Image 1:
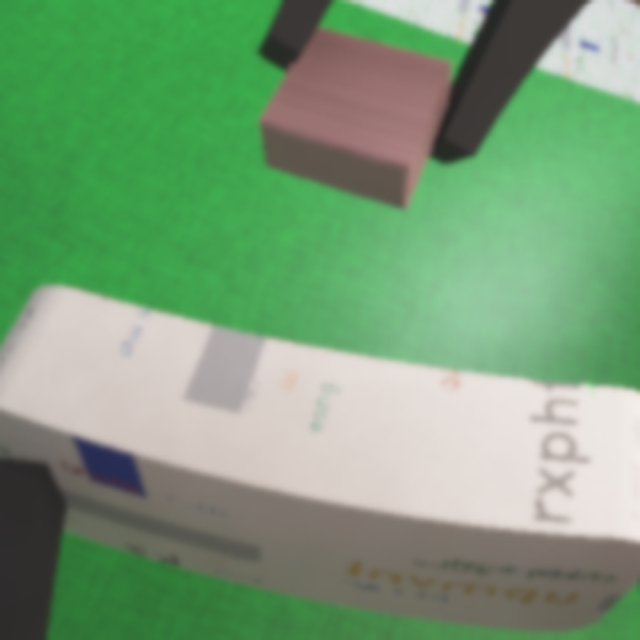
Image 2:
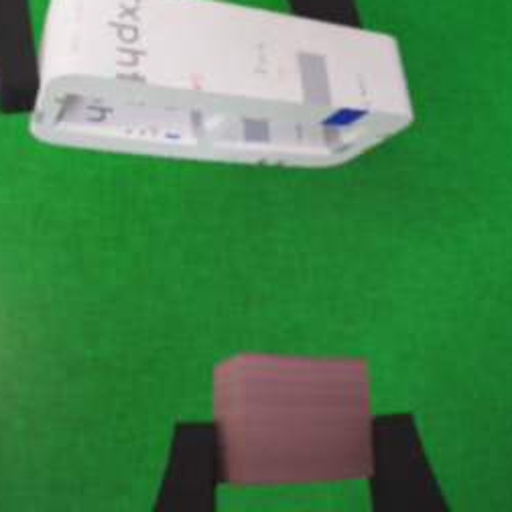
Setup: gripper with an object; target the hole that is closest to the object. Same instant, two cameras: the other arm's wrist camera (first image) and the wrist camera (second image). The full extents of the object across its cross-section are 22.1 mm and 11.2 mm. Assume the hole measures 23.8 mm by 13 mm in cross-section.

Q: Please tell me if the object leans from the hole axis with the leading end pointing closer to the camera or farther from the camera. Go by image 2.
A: Farther
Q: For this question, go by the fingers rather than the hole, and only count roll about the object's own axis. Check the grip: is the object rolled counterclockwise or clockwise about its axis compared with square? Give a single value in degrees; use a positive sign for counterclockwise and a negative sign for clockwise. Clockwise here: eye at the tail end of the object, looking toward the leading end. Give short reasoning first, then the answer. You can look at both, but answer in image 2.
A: Across its leading end, its midline runs from [230, 357] to [345, 363]
Square in the fingers, that would run from [225, 362] to [355, 358]
So it's rolled about 25° clockwise
So: -25
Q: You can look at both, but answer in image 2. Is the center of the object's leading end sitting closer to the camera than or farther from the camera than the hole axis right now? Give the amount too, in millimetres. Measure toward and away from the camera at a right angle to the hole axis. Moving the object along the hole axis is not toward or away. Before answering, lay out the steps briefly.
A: Image 2: leading end at [290, 361], hole at [289, 138]
Image 1: leading end at [332, 168], hole at [217, 399]
Let g be the gap along the axis, d the offset away from image 2's camera, and s the offset to the right in image 2
s ≈ -3.6 mm
In image 2 it looks 37.3 mm out along the axis: 0.94 g + 0.33 d + 0.01 s = 37.3
In image 1 it looks 35.8 mm out along the axis: 0.89 g - 0.44 d + 0.14 s = 35.8
Solving: g = 40.2 mm, d = -1.3 mm
So: 1.3 mm closer
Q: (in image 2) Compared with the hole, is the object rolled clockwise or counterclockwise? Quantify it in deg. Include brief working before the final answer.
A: Across its leading end, its midline runs from [230, 357] to [345, 363]
Matched to the hole, that would run from [230, 357] to [345, 363]
So it's rolled about 0°
So: 0°
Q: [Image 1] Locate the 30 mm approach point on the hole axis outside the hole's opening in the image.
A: [286, 212]
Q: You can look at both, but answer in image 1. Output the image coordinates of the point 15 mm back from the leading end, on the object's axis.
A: [369, 92]
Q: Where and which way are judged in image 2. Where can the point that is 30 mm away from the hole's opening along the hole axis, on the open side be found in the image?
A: [307, 301]
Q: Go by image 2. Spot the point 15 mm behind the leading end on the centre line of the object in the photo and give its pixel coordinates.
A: [293, 449]
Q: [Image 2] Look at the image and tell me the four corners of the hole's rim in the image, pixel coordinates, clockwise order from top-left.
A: [216, 144], [245, 119], [361, 130], [324, 153]
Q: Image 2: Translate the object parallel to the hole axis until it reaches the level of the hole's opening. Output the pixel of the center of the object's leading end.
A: [269, 137]
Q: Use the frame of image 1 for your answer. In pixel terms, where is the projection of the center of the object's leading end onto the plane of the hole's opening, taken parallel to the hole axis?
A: [252, 409]
